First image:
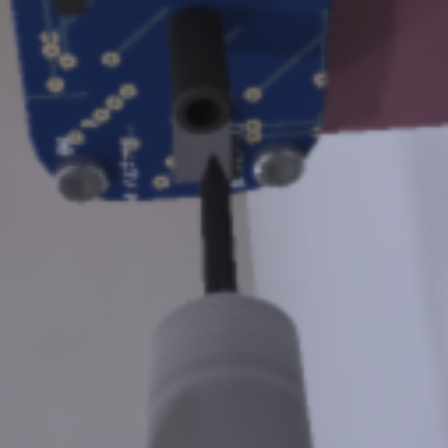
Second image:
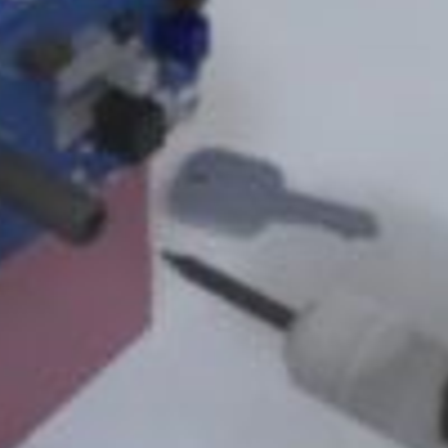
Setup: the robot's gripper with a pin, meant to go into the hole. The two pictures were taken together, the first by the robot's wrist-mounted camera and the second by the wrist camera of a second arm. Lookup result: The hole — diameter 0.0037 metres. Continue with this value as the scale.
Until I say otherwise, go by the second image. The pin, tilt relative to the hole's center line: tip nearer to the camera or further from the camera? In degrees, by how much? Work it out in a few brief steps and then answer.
If it were straight, the pin would be seen about 63° from end-on
It's seen about 62° from end-on
Its back end leans 63 - 62 = 1° nearer to the camera, so its tip points further from the camera
So: Further, 1 degree
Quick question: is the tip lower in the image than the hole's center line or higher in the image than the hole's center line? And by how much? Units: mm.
Higher, 1.2 mm
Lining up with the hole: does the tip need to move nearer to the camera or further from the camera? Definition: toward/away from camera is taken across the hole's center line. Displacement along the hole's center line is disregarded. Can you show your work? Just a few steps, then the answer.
The second image: tip at (159, 251), hole at (93, 225)
The first image: tip at (213, 154), hole at (203, 113)
Let g be the gap along the axis, d the offset away from the second image's camera, and s the offset downward in the second image
s ≈ -1.2 mm
In the second image it looks 7.5 mm out along the axis: 0.86 g + 0.51 d = 7.5
In the first image it looks 0.5 mm across the axis (right is positive): 0.84 d + 0.55 s = 0.5
Solving: g = 7.9 mm, d = 1.4 mm
So: Nearer
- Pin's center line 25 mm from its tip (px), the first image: (226, 391)
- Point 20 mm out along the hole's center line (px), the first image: (218, 271)
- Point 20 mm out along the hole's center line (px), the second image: (237, 310)
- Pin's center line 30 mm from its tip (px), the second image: (392, 377)
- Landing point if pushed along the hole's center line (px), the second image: (104, 219)
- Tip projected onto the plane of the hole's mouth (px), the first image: (207, 98)
